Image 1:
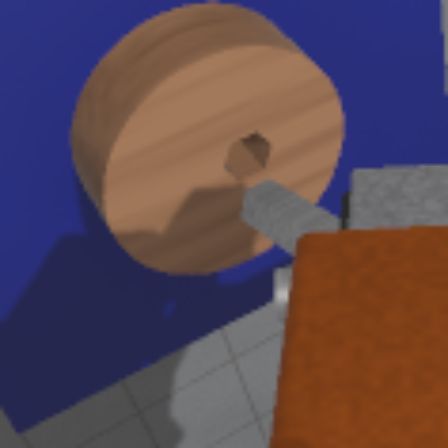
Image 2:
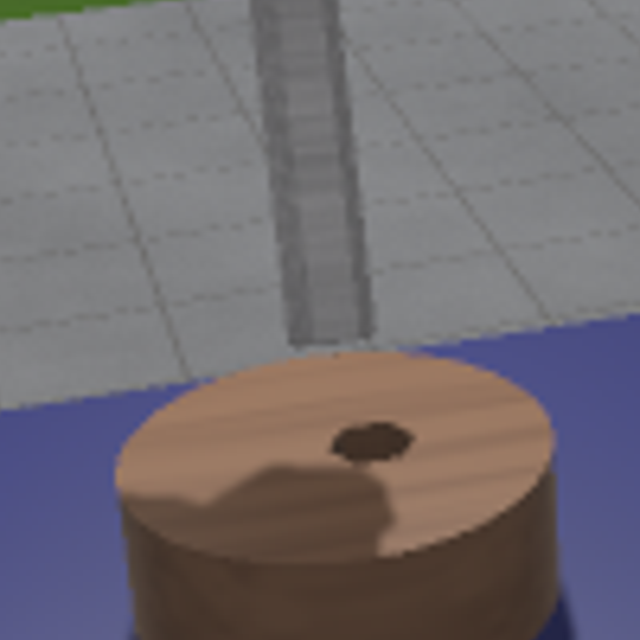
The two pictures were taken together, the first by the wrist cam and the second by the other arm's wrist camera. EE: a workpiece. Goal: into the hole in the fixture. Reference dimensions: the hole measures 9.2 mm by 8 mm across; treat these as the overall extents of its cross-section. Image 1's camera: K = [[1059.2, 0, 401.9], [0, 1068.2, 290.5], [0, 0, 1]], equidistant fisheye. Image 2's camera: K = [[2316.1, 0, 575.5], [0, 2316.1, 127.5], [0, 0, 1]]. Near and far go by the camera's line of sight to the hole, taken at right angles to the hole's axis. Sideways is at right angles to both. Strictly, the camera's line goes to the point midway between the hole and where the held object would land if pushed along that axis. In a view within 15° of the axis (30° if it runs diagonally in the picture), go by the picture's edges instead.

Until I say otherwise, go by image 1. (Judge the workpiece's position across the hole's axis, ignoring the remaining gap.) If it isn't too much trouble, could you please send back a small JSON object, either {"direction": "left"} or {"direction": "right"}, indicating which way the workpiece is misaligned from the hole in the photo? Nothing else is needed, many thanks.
{"direction": "left"}

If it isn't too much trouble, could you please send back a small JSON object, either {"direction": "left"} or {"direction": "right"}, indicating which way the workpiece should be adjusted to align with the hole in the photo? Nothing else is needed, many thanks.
{"direction": "right"}

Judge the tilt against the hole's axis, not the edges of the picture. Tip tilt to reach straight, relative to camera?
20° toward the camera.

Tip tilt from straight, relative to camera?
20° away from the camera.
